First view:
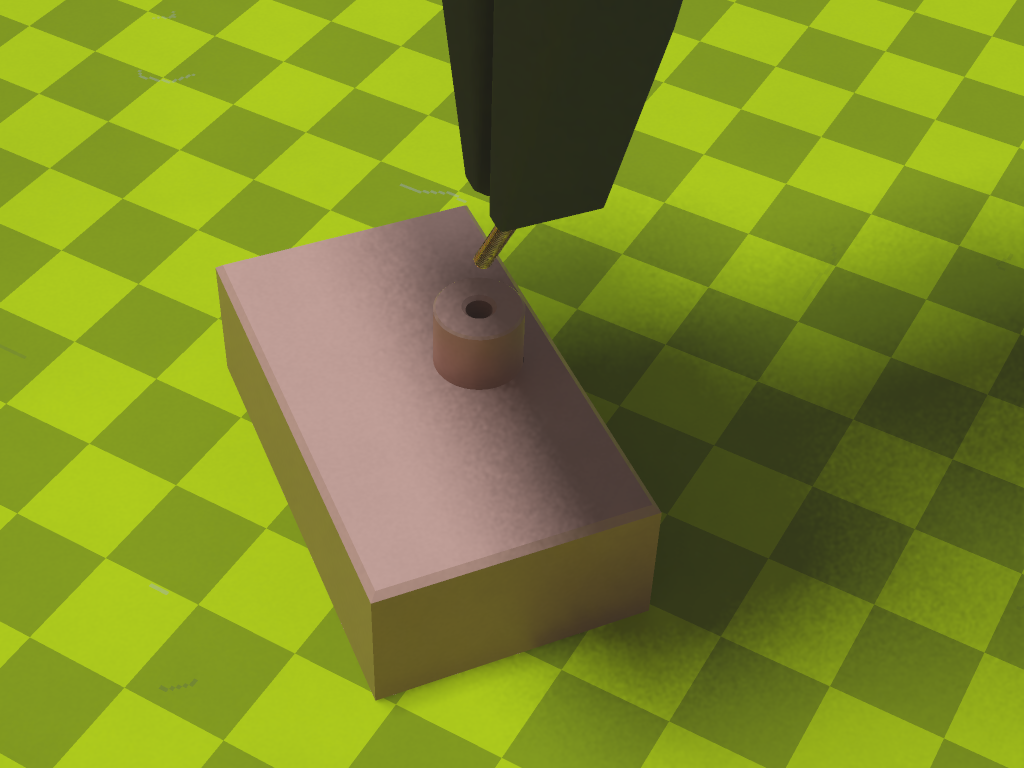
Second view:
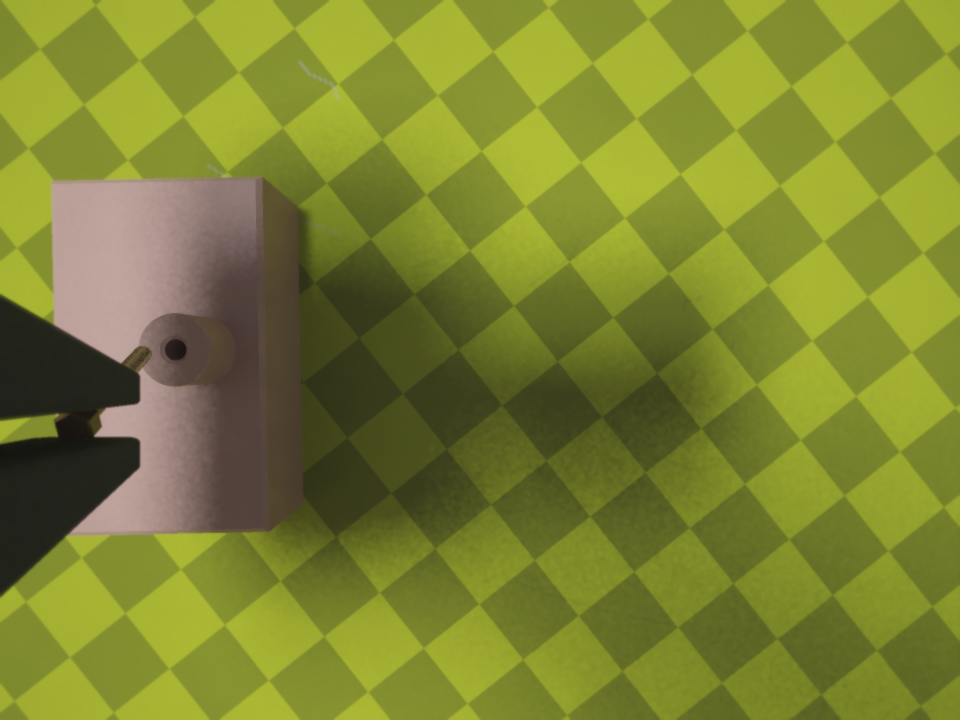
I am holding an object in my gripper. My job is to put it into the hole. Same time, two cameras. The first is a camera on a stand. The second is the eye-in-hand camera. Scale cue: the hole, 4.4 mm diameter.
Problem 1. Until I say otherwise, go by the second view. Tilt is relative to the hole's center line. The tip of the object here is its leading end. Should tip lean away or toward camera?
toward
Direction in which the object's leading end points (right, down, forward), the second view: [-0.15, -0.42, 0.89]
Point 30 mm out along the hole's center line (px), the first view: x=482, y=156
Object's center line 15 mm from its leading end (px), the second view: x=107, y=392
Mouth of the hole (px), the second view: x=173, y=349
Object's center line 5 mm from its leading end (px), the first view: x=492, y=246
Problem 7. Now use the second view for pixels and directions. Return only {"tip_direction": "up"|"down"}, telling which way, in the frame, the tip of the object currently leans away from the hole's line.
{"tip_direction": "up"}
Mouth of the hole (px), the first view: x=479, y=306
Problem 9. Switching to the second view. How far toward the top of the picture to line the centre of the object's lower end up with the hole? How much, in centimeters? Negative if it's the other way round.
+0.1
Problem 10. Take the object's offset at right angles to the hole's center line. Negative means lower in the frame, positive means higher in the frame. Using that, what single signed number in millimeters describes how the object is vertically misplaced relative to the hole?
-1 mm
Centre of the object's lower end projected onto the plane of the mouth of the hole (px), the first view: x=481, y=309
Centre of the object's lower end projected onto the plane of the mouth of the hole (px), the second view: x=174, y=353
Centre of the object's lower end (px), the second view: x=143, y=352
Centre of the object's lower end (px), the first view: x=482, y=260
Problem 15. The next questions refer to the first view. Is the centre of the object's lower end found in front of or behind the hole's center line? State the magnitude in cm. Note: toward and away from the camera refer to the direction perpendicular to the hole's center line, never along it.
0.1 cm in front
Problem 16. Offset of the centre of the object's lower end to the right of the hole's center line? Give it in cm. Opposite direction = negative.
0.0
